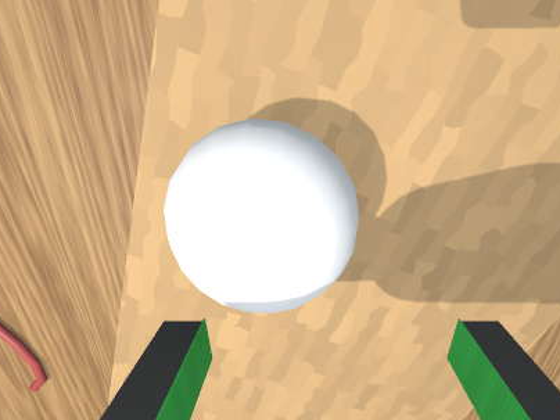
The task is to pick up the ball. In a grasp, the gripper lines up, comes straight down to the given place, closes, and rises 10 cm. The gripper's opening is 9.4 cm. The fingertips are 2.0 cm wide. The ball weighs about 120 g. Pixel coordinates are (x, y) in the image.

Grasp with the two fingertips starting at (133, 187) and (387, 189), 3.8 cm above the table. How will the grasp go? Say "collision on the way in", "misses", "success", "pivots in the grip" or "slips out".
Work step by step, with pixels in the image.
Way in: clear.
The fingers overlap it by 3.5 cm from their tips.
Width at the pads: 7.1 cm
Once gripped, the pads press on it about 15° from head-on.
Weight: about 120 g
Center of mass: (266, 220), 1.3 cm horizontally from the middle of where it's gripped
The pads can hold that.
Answer: success
